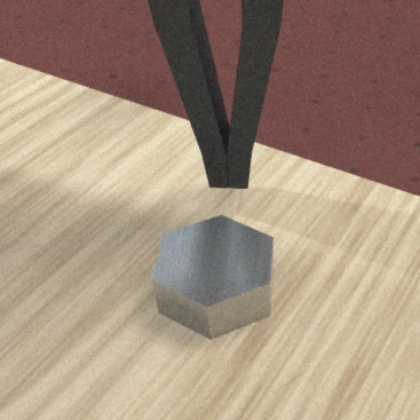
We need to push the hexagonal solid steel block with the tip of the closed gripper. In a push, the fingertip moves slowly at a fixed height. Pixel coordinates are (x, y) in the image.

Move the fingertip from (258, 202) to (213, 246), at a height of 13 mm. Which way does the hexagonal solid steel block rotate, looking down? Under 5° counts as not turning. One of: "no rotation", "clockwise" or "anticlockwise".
anticlockwise
